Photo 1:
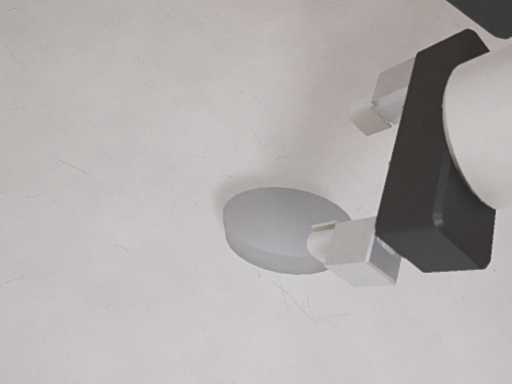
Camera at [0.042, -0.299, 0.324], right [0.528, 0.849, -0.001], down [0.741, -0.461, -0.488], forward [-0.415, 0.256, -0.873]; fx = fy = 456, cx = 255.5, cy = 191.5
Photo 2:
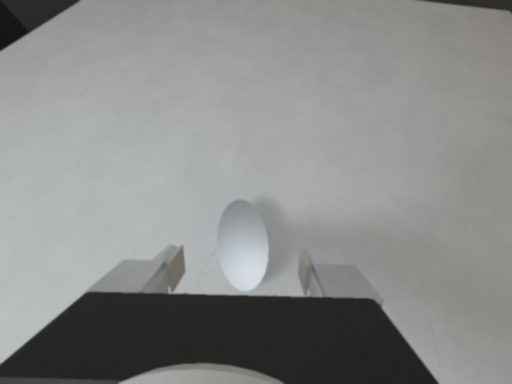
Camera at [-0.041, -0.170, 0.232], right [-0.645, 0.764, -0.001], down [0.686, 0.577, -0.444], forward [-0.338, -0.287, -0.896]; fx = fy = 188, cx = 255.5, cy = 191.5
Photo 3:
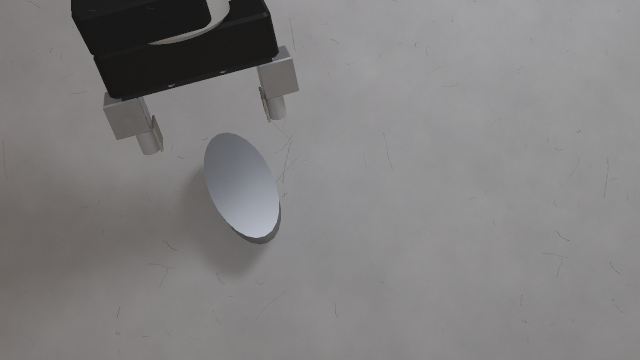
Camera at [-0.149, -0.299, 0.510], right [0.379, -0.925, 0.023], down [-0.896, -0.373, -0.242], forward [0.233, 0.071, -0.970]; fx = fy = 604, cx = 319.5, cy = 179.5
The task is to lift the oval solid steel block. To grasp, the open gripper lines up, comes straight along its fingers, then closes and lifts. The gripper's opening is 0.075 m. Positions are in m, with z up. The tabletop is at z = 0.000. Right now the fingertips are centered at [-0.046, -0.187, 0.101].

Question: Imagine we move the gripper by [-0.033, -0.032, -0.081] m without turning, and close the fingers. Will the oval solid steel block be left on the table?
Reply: No.

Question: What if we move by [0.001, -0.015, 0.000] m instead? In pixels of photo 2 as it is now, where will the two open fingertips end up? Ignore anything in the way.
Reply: [169, 243] and [279, 246]

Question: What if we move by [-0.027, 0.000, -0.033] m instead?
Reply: [221, 238] and [308, 239]

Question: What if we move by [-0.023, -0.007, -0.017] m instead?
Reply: [208, 232] and [303, 233]

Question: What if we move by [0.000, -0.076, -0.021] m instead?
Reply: [135, 202] and [221, 203]
